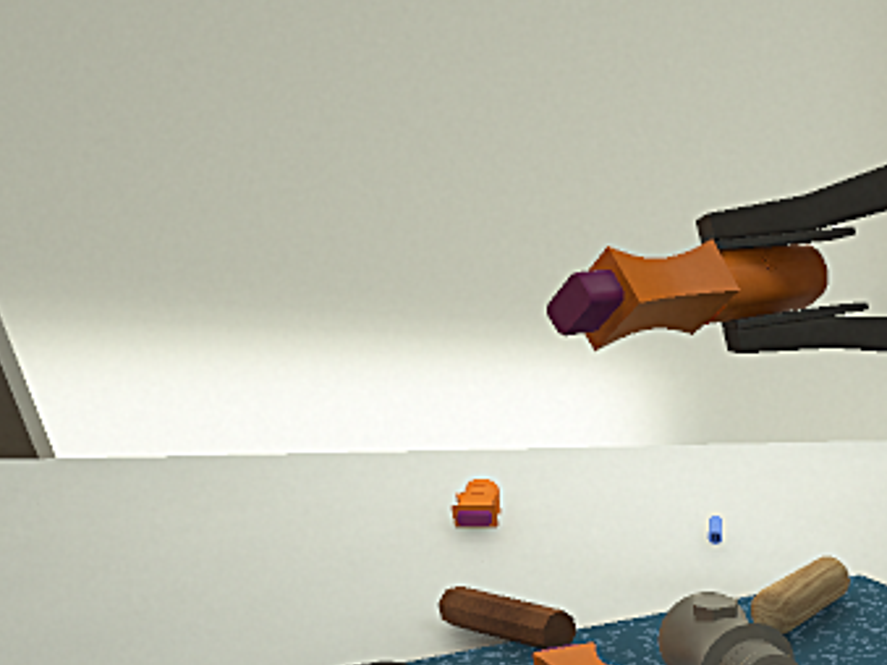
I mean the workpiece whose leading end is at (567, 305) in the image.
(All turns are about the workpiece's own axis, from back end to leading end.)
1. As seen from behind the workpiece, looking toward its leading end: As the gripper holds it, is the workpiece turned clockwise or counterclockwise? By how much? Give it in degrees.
Clockwise, 24°

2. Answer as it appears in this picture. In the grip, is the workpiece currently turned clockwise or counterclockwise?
Counterclockwise

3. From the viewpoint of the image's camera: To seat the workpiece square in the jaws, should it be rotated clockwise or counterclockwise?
Clockwise

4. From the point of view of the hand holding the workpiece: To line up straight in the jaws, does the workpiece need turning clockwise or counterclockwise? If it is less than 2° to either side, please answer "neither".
Counterclockwise
